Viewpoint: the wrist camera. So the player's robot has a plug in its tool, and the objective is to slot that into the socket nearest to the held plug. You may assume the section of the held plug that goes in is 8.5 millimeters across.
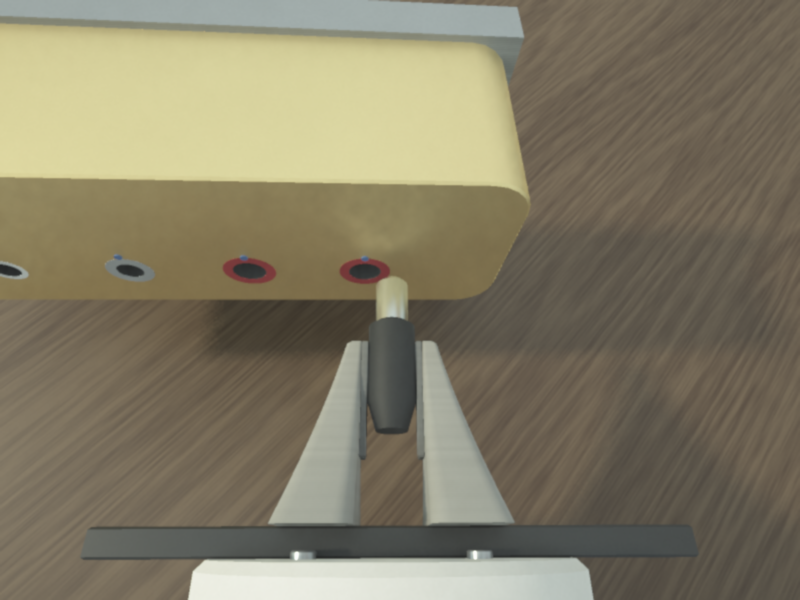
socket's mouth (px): (364, 271)
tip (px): (391, 281)
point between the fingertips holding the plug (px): (391, 343)
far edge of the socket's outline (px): (365, 279)
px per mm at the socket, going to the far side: 1.7
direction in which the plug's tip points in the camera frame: [0.00, -0.89, 0.46]
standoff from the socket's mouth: 5.5 mm
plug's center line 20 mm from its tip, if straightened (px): (394, 349)
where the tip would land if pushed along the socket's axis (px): (391, 264)
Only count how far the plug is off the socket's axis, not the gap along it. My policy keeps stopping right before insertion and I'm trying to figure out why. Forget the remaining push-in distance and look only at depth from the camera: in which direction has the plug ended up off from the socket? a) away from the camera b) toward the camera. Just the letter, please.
b
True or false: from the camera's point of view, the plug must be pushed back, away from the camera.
True
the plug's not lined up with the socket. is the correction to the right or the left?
to the left
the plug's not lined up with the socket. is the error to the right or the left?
to the right
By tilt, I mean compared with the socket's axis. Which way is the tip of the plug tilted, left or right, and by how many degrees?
Right, 2 degrees
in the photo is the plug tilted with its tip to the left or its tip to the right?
right
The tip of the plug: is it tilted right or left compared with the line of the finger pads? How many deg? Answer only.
0 deg
